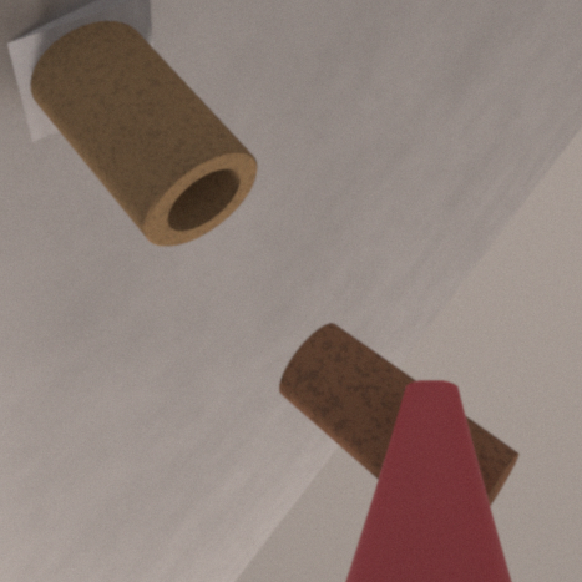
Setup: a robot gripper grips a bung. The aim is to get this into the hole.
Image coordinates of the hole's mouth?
(205, 200)
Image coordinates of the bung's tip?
(309, 359)
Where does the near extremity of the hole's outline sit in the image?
(191, 183)
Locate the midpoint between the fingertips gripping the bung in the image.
(431, 410)
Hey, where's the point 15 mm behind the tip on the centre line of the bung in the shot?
(394, 426)
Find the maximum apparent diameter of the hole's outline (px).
87
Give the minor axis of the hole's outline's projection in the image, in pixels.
40
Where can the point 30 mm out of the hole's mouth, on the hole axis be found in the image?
(331, 345)
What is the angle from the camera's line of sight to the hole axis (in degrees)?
61
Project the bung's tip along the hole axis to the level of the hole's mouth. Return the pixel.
(185, 213)
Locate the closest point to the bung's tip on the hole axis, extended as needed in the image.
(329, 342)
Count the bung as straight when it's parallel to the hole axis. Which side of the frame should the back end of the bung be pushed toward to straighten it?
Left
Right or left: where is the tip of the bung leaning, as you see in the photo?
left
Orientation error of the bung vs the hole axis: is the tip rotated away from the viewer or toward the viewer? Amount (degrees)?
5° away
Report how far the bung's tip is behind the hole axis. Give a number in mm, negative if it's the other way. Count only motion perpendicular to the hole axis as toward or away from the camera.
-0.4
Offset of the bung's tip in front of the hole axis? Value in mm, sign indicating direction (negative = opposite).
0.4
